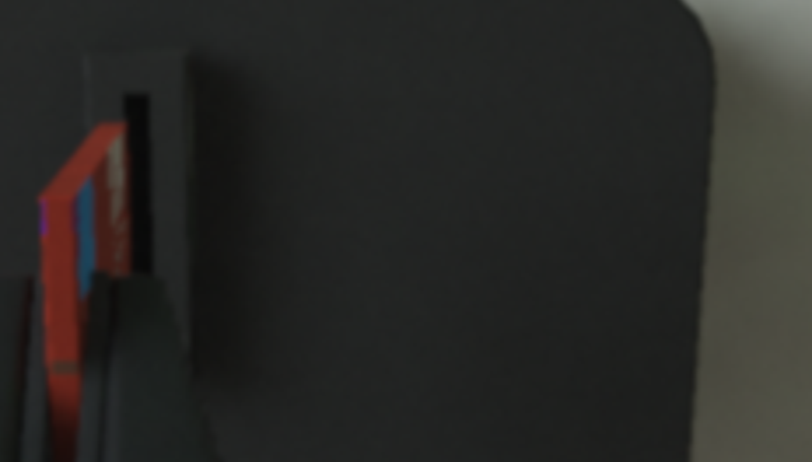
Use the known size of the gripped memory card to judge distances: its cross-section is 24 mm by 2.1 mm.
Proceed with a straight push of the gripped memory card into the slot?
Yes. It's lined up and straight, so push it straight in.
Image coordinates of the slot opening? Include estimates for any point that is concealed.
[139, 224]
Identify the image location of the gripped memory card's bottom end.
[117, 272]
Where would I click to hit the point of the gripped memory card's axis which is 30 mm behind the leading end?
[69, 375]
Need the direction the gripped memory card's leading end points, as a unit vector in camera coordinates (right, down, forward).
[0.00, -0.29, 0.96]
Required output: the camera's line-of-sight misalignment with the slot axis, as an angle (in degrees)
12.2 deg
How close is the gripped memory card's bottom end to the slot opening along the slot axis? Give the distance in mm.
Hard to tell when looking along the axis: about 8 to 25 mm. A look from the side would help.
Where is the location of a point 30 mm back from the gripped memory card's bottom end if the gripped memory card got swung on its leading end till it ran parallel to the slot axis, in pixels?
[70, 374]
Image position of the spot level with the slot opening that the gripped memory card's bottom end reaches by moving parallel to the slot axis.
[140, 222]
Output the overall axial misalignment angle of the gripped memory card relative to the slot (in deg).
0.2 deg
